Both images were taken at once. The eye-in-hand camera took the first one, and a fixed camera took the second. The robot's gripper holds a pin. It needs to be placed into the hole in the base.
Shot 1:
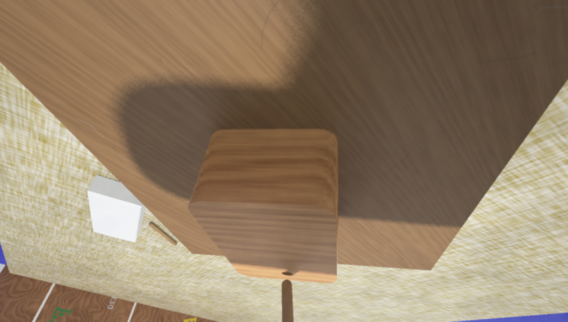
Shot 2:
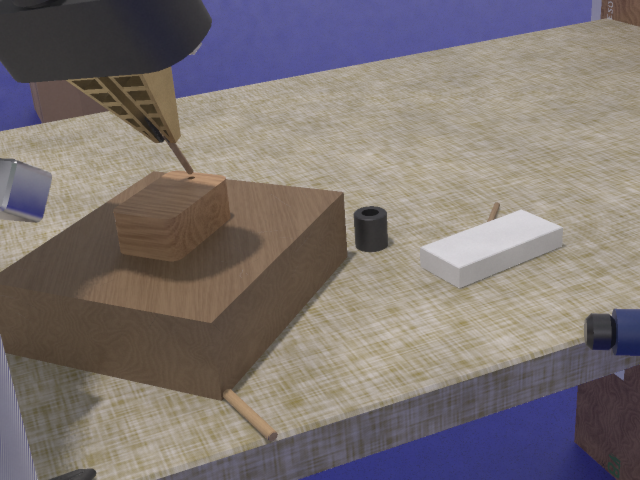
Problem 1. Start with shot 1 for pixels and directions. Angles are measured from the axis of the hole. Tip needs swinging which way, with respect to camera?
Toward the camera.

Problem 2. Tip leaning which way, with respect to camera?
Away from the camera.

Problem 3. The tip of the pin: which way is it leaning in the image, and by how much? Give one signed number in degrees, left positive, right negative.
7°

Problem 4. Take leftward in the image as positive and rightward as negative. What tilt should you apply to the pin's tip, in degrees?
-7°
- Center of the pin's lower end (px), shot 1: [286, 280]
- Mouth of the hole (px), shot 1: [287, 273]
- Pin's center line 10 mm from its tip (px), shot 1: [287, 303]
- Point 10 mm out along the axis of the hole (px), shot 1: [284, 301]
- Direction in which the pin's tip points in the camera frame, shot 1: [-0.02, -0.48, 0.88]
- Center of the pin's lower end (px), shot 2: [191, 173]
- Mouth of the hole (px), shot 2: [191, 177]
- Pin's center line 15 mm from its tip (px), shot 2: [179, 154]
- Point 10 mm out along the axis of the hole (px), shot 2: [189, 162]
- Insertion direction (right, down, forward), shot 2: [0.07, 0.90, 0.43]
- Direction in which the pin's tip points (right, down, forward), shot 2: [0.39, 0.67, 0.63]
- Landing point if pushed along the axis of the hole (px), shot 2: [192, 177]
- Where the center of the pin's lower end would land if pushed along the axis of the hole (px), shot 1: [287, 274]

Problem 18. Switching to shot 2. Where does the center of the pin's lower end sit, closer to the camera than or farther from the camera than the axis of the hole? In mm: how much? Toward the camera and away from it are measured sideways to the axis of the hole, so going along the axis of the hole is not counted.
0.8 mm farther

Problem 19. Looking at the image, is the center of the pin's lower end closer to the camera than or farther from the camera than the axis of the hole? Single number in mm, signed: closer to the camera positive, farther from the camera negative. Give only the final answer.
-0.8

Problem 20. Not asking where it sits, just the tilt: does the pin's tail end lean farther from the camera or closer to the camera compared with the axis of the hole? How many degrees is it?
14° closer
